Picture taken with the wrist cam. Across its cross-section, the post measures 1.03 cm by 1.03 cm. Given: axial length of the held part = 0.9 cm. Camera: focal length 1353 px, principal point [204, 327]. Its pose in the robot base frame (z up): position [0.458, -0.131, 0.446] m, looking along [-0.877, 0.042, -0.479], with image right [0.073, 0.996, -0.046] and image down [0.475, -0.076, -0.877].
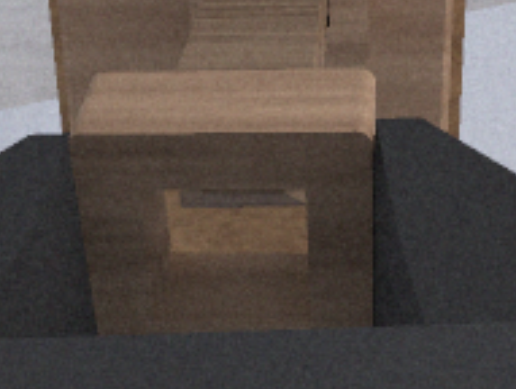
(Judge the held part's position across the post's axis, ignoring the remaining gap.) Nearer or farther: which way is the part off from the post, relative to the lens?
Farther
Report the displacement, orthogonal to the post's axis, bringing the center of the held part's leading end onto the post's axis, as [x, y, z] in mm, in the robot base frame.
[0.0, -0.1, 1.0]
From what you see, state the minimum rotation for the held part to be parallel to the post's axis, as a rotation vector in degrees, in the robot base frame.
[-2, -10, 2]
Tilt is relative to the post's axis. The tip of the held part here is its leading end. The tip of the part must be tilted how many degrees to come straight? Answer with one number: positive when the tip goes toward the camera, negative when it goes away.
-10°
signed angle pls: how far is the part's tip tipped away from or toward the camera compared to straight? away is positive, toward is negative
-10°
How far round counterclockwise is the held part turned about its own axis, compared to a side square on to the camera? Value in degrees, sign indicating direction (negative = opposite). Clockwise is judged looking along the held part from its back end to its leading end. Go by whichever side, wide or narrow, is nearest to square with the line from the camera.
13
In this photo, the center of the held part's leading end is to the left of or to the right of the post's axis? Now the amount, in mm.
right, 0.3 mm
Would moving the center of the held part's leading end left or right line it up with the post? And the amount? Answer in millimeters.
left, 0.3 mm
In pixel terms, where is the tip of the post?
[242, 154]
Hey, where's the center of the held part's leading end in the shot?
[239, 189]
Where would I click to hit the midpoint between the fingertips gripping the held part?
[231, 231]
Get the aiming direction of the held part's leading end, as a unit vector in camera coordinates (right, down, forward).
[0.12, -0.62, 0.77]
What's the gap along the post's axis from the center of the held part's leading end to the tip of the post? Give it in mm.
4.3 mm
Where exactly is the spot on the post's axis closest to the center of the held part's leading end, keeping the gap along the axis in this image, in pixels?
[237, 176]
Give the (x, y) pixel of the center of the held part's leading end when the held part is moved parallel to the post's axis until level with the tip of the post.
[244, 167]
